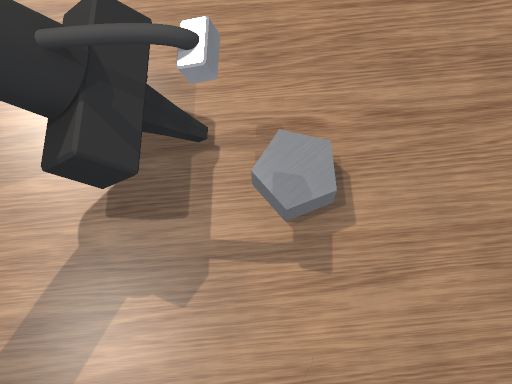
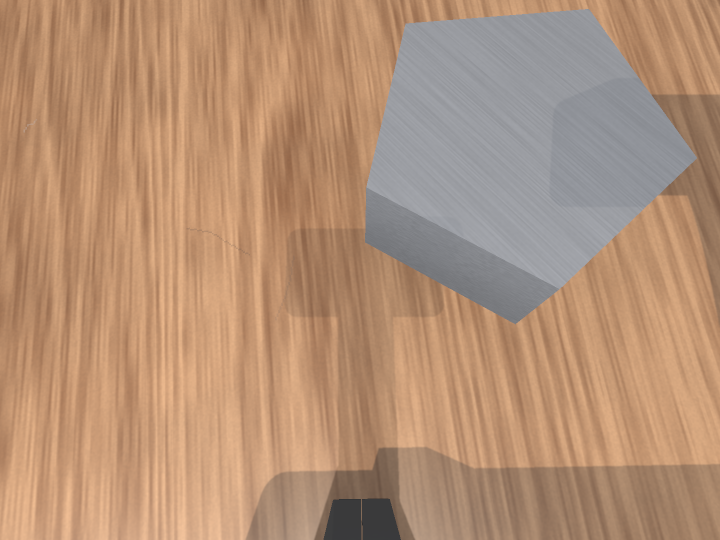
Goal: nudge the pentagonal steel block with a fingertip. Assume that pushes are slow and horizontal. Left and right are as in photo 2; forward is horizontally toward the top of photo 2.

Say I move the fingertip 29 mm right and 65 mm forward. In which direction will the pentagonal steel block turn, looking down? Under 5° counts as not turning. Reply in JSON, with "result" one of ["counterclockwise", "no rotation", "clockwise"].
{"result": "no rotation"}

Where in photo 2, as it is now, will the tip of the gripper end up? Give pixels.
[473, 236]

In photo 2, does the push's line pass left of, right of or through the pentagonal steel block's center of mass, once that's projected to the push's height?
Through it
